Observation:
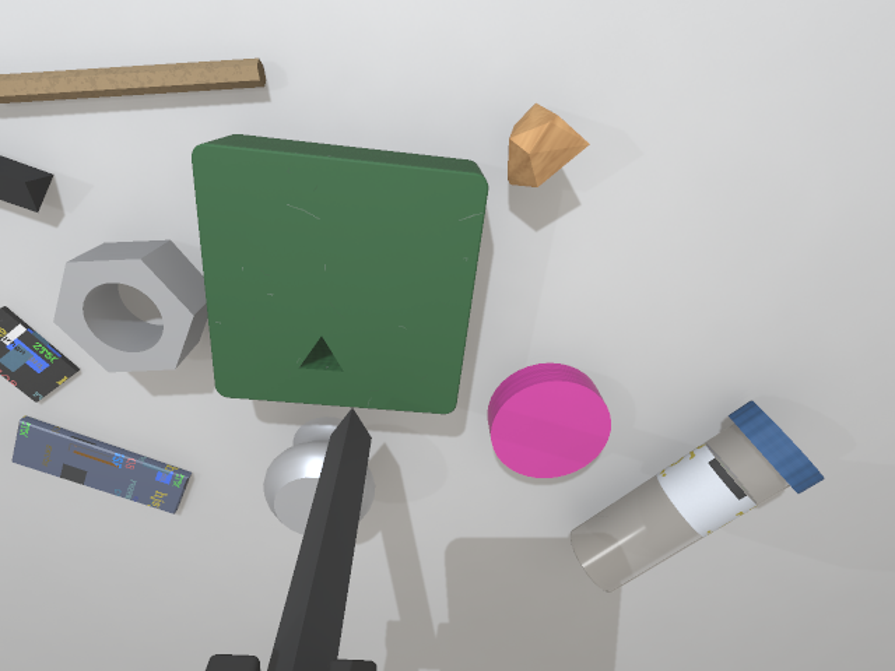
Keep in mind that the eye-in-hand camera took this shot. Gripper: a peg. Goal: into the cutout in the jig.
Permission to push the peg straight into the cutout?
No. Shift the peg 15 mm to the left and 15 mm toward the viewer. Then guide it straight in.

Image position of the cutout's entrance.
(321, 358)

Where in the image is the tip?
(351, 426)

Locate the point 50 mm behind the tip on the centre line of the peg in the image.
(322, 559)

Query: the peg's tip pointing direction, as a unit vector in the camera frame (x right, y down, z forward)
[-0.02, -0.45, 0.89]

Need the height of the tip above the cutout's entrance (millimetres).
11 mm

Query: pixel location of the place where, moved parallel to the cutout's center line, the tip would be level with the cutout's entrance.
(356, 406)

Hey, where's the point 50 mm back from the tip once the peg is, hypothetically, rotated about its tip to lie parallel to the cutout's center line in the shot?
(322, 559)

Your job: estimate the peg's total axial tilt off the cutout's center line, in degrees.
0°
